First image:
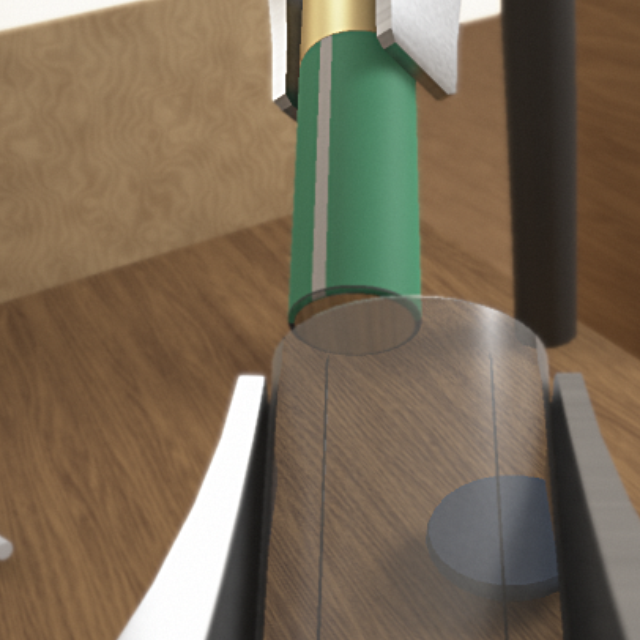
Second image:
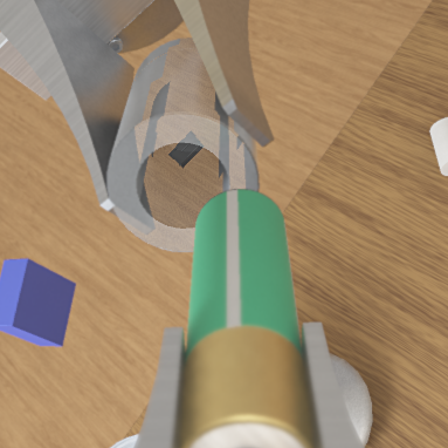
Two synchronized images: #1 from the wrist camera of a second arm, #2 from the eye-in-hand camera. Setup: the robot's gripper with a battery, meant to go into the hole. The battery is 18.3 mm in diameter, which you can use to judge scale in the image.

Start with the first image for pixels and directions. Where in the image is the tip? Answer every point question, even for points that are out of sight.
(354, 325)
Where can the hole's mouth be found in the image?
(408, 367)
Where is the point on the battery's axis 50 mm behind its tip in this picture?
(357, 53)
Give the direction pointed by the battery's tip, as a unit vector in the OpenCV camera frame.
[-0.01, 0.90, -0.44]
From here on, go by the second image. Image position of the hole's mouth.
(182, 187)
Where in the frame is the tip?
(240, 229)
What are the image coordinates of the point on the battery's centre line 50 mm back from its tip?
(244, 393)
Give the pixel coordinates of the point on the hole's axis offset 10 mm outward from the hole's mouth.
(180, 209)
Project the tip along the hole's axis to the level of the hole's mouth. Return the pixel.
(239, 201)
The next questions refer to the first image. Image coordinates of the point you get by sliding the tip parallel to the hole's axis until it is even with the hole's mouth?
(353, 405)
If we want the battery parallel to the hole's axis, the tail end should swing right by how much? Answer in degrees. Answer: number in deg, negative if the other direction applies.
0
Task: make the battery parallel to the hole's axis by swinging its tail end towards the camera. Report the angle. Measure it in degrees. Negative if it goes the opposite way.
-1
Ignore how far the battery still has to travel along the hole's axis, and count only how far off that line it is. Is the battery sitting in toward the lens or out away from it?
out
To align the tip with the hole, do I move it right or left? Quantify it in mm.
Right, 7.0 mm
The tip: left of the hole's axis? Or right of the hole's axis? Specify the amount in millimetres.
Left, 7.0 mm
